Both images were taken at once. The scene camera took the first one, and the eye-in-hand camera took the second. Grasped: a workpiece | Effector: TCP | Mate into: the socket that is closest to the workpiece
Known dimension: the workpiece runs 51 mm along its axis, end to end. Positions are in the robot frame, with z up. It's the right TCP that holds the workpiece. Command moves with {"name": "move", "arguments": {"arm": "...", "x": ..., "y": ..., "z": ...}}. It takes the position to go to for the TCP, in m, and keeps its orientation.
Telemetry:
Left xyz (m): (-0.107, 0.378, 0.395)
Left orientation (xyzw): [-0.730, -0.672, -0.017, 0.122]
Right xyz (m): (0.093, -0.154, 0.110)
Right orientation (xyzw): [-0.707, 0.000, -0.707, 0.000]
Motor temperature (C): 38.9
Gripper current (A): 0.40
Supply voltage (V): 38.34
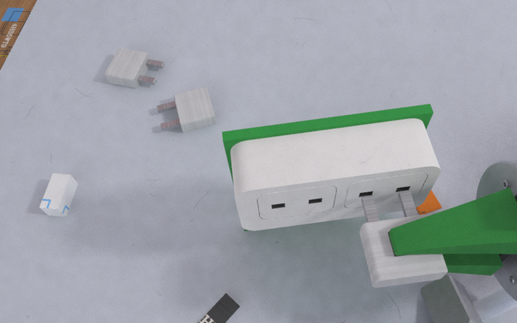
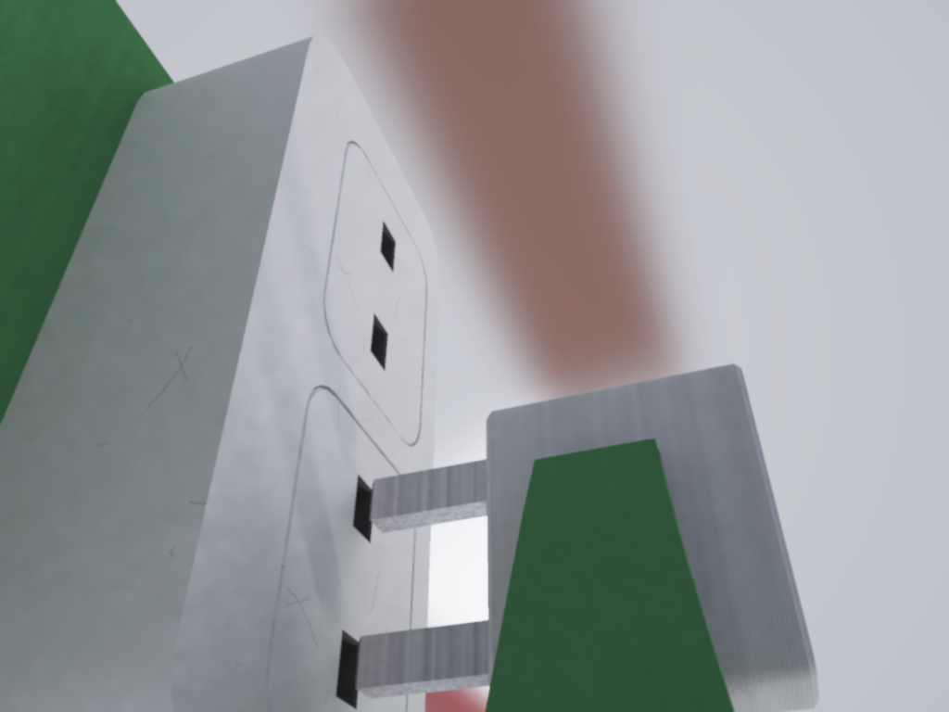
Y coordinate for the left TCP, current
0.378
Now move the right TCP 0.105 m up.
{"name": "move", "arguments": {"arm": "right", "x": 0.093, "y": -0.154, "z": 0.215}}
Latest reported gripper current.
0.40 A
